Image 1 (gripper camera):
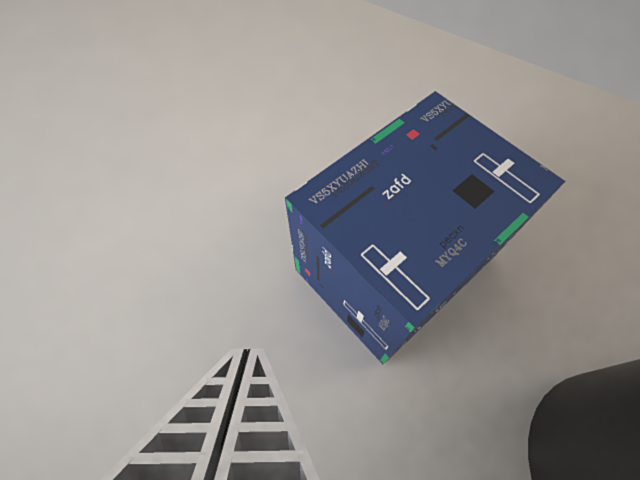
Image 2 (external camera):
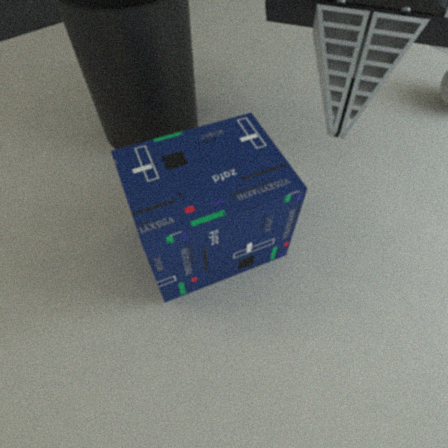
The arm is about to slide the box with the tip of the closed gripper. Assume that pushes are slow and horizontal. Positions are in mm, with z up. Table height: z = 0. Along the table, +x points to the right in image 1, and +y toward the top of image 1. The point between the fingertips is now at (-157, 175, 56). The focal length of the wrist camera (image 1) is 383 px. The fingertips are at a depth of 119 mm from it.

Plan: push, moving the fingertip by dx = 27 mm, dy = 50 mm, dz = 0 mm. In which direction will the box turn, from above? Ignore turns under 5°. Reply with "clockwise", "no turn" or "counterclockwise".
clockwise
